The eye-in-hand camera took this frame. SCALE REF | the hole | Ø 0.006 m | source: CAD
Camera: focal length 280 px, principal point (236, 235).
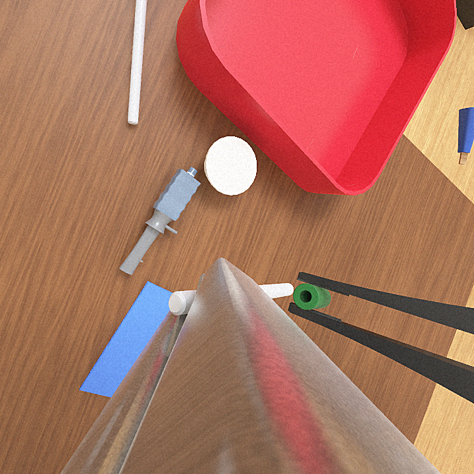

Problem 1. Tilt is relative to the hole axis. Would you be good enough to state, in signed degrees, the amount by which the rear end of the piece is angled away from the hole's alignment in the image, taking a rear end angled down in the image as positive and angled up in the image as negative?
+5°

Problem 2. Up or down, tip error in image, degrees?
Up 5°

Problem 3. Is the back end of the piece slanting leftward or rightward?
It slants leftward.

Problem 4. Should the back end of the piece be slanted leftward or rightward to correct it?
It should be slanted rightward.

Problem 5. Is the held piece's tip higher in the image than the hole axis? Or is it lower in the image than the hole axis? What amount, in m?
Higher, 0.0024 m

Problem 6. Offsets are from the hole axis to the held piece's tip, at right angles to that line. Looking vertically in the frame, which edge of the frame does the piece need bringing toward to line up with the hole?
The bottom edge

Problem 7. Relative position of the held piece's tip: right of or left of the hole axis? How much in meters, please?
Left, 0.0007 m
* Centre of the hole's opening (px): (305, 296)
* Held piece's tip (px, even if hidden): (288, 289)
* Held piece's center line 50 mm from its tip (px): (218, 298)
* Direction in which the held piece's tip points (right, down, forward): [0.52, 0.12, 0.84]

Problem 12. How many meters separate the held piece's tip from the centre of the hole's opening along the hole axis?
Hard to tell from nearly end-on: roughly 0.0270 to 0.0420 m. A look from the side would help.
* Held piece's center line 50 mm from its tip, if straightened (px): (234, 281)
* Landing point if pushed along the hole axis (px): (304, 291)
